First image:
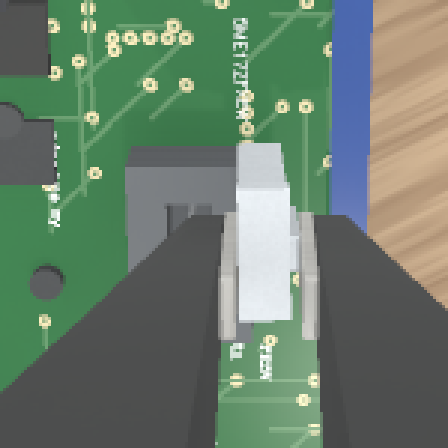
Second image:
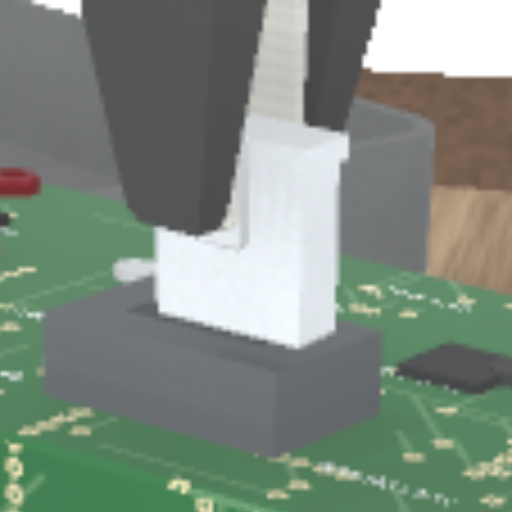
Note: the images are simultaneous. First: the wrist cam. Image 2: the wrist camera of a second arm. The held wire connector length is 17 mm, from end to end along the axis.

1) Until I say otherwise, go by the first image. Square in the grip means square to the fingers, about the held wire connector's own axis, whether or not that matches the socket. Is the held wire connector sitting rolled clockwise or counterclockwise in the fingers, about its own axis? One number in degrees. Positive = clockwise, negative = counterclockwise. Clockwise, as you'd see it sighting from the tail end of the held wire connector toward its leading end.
-1
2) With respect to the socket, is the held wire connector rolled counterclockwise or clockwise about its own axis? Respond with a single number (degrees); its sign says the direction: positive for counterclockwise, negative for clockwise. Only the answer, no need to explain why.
1
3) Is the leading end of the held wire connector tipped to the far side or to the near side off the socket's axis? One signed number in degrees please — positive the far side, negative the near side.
0
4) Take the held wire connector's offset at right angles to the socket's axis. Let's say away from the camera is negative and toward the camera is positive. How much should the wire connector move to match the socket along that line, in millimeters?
-11.3 mm
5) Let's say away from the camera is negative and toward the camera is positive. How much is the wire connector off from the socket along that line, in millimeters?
+11.3 mm
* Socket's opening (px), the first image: (190, 257)
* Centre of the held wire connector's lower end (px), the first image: (259, 197)
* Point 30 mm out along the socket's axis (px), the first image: (172, 381)
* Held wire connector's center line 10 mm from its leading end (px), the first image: (262, 230)
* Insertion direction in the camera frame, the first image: [0.00, -0.26, 0.97]
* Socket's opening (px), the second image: (212, 320)
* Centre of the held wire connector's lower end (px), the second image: (246, 324)
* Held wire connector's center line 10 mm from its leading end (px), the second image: (246, 208)
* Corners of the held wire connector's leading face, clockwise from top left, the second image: (157, 314), (194, 298), (335, 333), (299, 350)
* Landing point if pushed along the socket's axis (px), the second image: (244, 368)
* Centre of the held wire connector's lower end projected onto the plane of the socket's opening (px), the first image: (259, 185)
